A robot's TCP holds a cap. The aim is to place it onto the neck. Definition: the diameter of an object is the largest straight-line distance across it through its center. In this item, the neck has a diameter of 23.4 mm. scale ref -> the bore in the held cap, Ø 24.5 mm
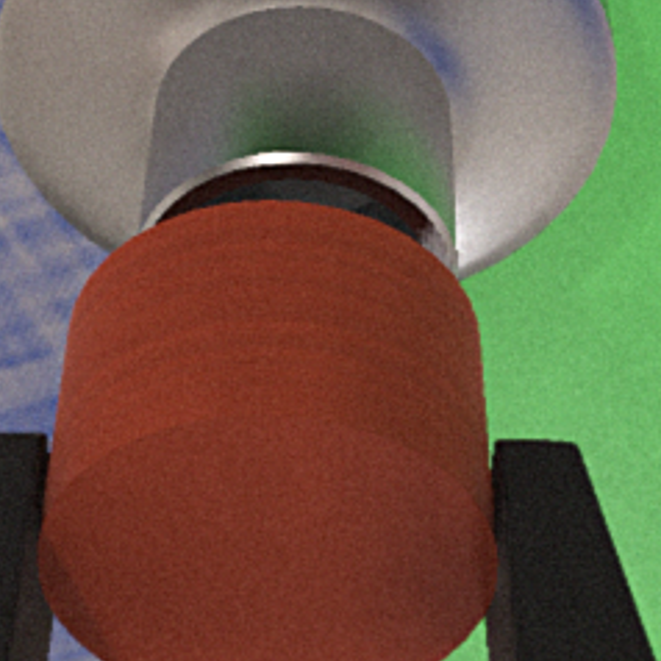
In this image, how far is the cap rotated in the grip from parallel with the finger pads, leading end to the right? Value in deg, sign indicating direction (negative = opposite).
0
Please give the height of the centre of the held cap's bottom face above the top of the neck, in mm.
6.2
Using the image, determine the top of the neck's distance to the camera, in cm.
15.2 cm
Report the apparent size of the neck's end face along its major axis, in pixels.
310
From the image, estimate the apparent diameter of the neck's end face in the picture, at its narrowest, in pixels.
219
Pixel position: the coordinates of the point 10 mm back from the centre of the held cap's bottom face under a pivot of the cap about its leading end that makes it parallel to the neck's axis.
(268, 468)
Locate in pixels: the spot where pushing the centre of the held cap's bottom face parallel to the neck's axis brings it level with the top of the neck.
(278, 279)
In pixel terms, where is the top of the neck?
(296, 276)
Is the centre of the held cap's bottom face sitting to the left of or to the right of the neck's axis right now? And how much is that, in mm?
1.3 mm left
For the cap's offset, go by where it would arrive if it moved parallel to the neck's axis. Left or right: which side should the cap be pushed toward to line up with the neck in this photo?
right
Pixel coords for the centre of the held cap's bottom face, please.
(274, 347)
